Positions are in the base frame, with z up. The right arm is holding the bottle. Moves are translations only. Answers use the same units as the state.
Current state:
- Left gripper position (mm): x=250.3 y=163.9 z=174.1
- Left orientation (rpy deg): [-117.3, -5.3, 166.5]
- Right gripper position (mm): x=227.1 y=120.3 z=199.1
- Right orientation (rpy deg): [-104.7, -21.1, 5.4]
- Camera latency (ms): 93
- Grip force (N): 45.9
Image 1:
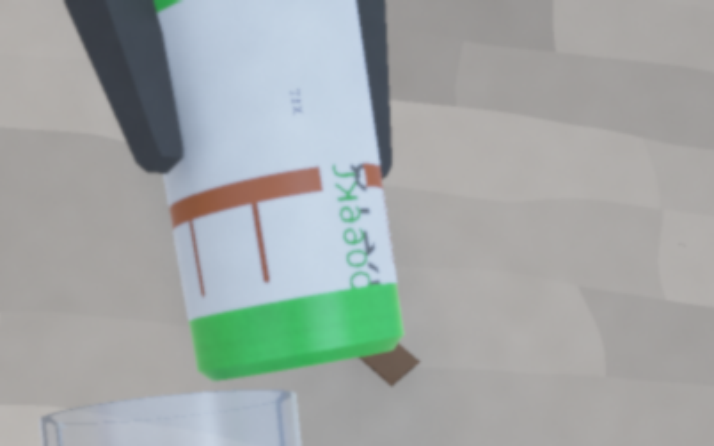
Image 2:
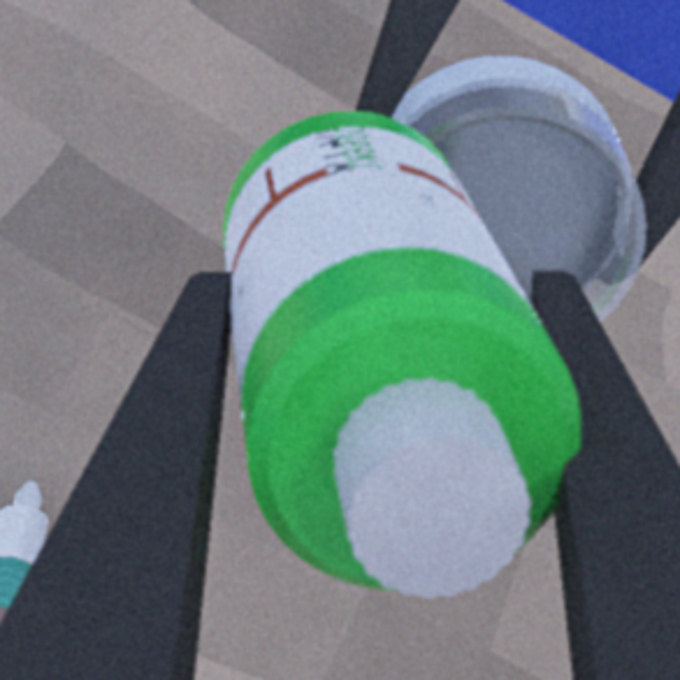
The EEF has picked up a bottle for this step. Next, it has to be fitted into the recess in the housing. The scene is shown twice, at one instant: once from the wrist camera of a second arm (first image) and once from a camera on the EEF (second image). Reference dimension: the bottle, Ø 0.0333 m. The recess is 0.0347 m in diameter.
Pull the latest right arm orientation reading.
[-104.7, -21.1, 5.4]
